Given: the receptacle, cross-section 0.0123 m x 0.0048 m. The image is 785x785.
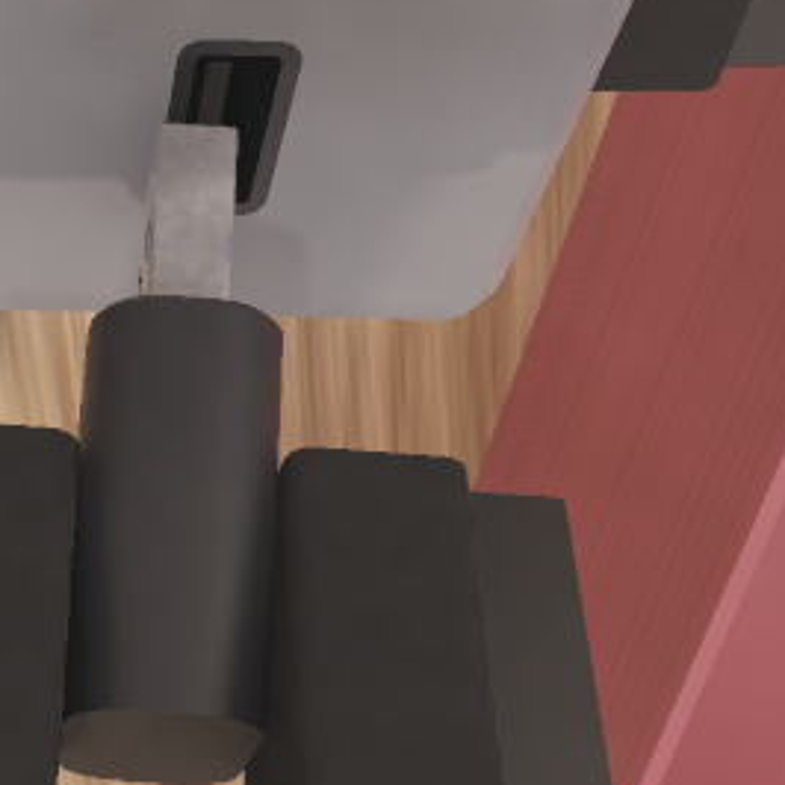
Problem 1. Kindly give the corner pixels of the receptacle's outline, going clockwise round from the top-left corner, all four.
(197, 53), (283, 56), (248, 203), (170, 201)
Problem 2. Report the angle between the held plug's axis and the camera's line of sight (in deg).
59
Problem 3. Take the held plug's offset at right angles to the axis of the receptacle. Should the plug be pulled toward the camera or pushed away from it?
pulled
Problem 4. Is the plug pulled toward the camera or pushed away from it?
pushed
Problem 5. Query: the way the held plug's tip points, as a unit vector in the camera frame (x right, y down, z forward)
[0.08, -0.95, 0.29]
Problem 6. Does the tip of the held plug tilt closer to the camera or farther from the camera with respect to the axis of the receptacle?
Closer
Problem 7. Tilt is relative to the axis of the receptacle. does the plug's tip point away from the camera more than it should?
no
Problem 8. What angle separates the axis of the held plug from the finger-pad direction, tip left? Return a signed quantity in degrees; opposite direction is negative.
0
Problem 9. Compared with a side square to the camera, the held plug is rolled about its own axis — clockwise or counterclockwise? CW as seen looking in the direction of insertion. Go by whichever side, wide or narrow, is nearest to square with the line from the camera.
Clockwise
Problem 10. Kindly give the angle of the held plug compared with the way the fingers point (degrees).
21
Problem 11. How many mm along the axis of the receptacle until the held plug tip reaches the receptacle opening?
2.1 mm
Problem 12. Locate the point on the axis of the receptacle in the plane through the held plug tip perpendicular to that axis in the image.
(226, 159)
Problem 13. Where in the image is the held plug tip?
(187, 178)
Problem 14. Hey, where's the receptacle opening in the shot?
(224, 132)
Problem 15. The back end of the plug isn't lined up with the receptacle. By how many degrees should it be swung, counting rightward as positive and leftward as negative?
+6°
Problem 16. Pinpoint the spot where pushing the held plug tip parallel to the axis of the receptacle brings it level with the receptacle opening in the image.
(185, 151)
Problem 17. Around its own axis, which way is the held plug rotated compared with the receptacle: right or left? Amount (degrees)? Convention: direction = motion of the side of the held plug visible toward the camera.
2° left
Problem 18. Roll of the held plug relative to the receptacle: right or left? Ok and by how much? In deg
2° left
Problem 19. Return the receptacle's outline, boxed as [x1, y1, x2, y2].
[170, 53, 283, 203]
